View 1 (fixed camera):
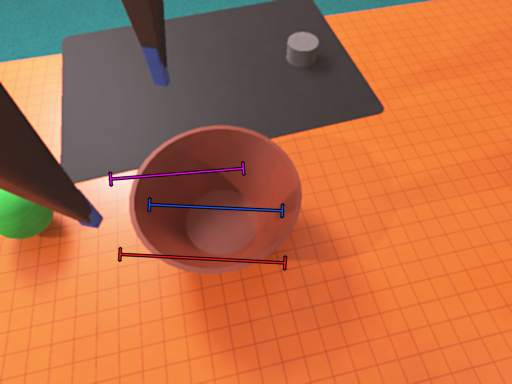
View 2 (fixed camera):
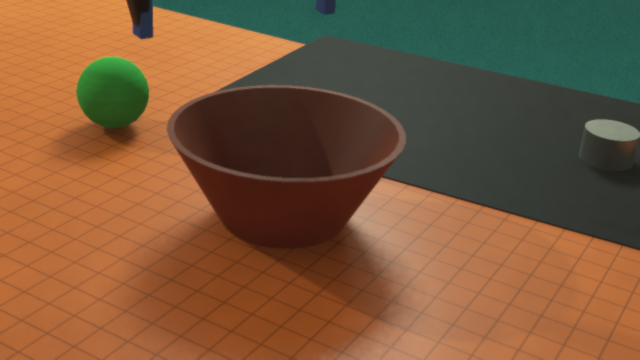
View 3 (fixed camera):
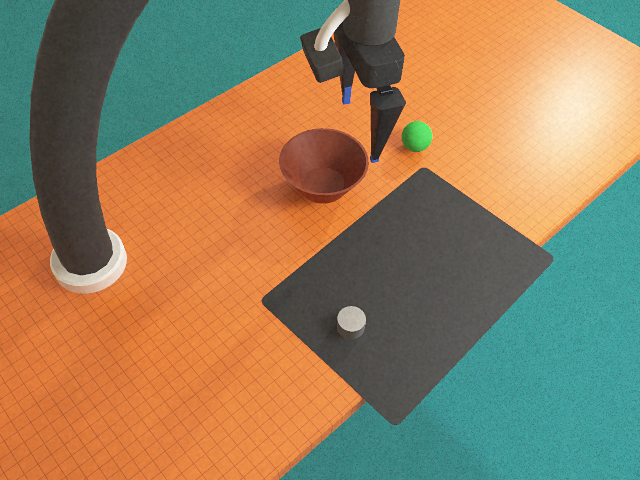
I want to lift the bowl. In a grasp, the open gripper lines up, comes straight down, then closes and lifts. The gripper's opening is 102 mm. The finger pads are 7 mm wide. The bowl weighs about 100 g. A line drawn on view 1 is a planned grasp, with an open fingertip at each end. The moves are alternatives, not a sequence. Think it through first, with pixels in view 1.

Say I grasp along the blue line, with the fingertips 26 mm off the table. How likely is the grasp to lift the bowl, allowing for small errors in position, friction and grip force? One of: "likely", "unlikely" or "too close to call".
Open fingertips: (149, 204) and (282, 210)
Way in: a finger hits the bowl at (136, 184).
Answer: unlikely

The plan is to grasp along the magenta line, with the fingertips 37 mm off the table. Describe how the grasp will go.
Open fingertips: (110, 179) and (243, 168)
Way in: clear.
The fingers overlap it by 14 mm from their tips.
Width at the pads: 19 mm
Once gripped, the pads press on it about 25° from head-on.
Weight: about 100 g
Center of mass: (219, 209), 54 mm horizontally from the middle of where it's gripped
That's more twist than the pads can resist.
Answer: It swings in the fingers, since they grip too far from its center of mass.
